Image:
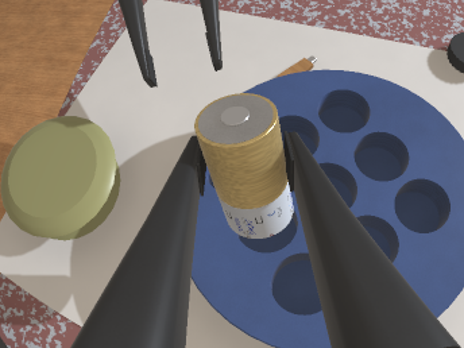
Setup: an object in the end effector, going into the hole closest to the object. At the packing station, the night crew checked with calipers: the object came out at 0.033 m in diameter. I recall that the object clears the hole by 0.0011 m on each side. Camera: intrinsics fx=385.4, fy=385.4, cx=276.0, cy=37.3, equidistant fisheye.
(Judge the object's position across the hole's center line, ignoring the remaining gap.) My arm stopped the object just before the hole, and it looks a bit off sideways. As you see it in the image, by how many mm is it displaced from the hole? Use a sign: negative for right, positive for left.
+2 mm
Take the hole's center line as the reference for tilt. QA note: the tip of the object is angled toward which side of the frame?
Right
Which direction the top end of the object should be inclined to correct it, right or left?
It should be inclined to the right.
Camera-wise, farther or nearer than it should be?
Nearer
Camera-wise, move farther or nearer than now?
Farther
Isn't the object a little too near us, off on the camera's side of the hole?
Yes
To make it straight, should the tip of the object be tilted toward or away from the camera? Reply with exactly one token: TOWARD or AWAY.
AWAY
